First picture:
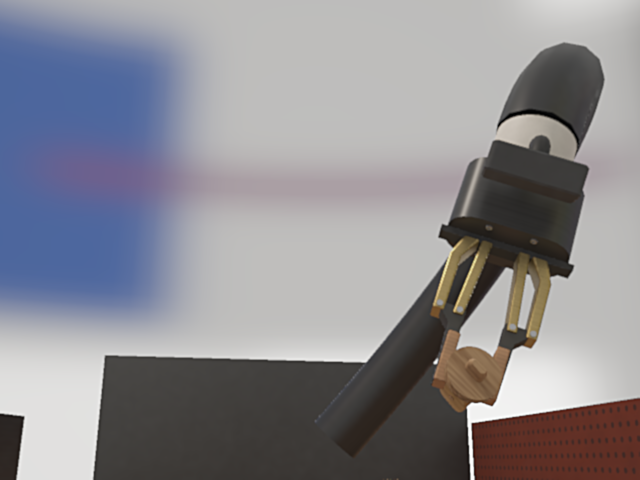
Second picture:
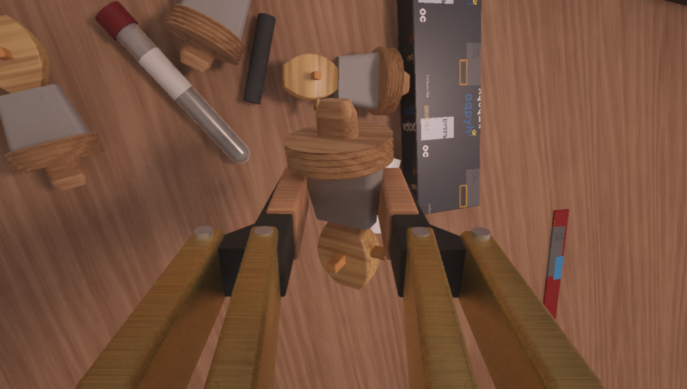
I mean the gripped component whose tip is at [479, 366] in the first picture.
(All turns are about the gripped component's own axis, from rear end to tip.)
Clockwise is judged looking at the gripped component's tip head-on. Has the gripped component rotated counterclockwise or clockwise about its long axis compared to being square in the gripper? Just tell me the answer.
Clockwise
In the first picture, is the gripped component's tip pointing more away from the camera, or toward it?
Toward
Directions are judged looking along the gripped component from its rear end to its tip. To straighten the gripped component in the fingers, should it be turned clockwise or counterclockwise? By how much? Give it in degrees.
31 deg clockwise
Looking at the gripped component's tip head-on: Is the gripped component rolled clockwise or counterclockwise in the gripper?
Clockwise
